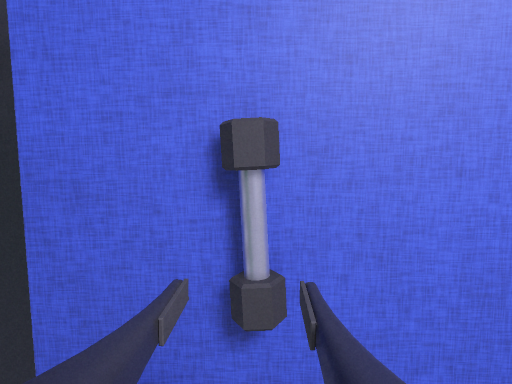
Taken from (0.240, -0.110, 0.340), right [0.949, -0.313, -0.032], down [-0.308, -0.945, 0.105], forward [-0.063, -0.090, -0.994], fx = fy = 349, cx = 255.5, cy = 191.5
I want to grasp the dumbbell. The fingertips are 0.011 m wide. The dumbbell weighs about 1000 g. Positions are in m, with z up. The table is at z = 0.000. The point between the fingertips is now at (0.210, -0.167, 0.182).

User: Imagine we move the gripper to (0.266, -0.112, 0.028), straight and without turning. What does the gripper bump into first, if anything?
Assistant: The dumbbell
